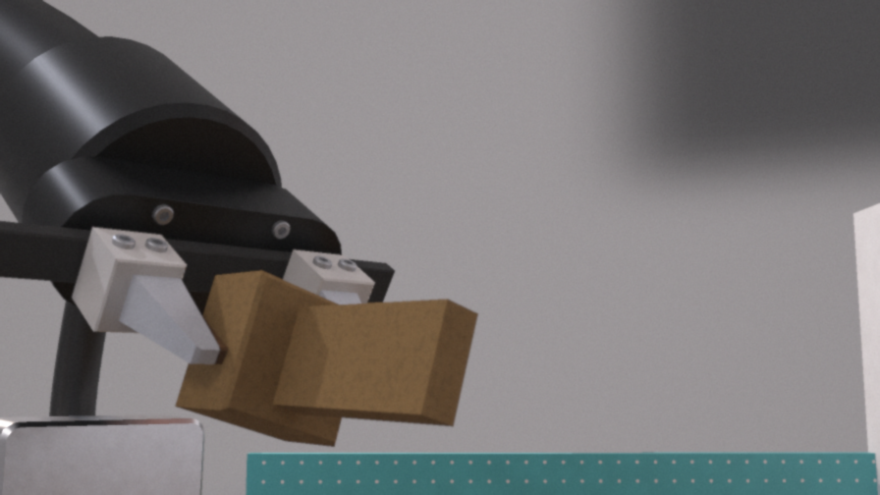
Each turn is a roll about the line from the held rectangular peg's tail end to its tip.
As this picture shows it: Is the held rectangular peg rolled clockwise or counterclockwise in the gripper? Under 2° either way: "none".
clockwise
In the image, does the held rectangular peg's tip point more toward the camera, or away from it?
toward
